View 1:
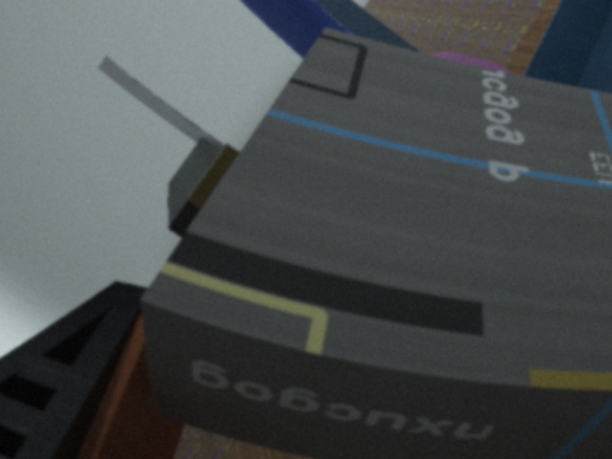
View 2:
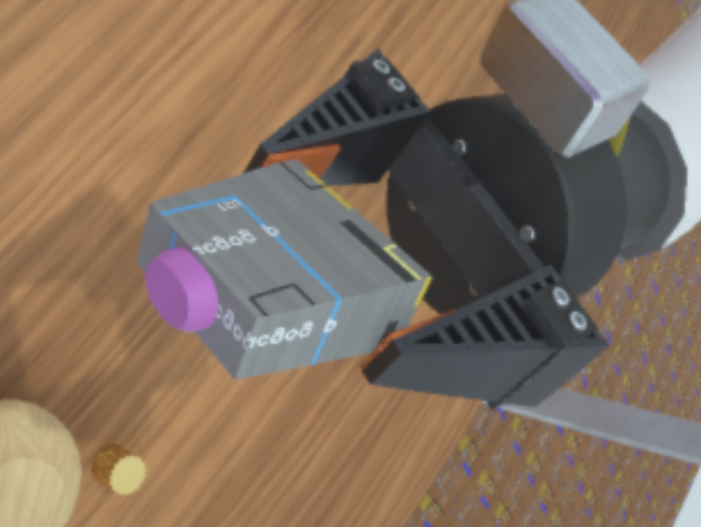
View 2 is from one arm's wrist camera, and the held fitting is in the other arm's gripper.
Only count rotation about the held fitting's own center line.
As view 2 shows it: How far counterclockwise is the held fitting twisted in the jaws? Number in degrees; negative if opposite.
15.8

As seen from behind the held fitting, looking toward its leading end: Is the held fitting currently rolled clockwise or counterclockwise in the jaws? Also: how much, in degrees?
clockwise, 15.8 deg

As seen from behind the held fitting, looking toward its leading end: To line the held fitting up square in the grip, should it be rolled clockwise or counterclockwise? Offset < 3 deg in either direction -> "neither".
counterclockwise
